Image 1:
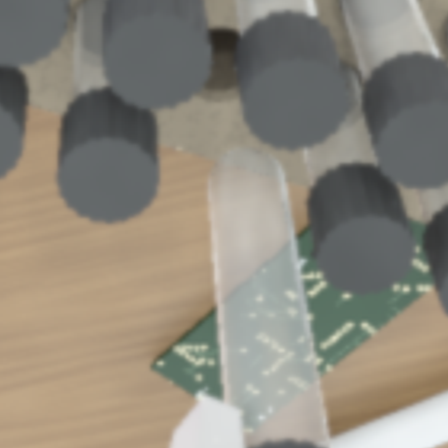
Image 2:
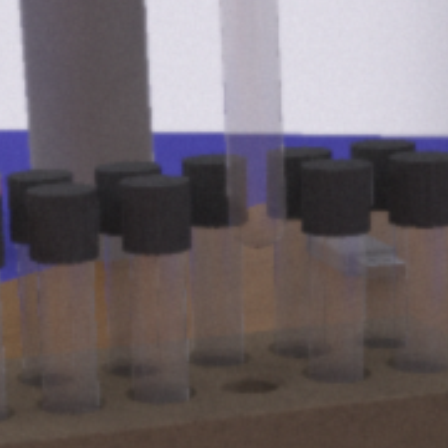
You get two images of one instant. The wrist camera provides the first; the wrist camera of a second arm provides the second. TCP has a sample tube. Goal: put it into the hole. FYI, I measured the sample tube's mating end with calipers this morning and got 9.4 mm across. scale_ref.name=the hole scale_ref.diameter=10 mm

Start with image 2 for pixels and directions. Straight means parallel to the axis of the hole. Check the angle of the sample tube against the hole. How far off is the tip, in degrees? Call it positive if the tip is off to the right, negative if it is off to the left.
+1.6°
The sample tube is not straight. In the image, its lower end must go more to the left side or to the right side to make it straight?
left
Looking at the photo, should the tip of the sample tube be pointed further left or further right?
It should be pointed further left.
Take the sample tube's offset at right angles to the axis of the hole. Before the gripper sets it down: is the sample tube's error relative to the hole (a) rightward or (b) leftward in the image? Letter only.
a
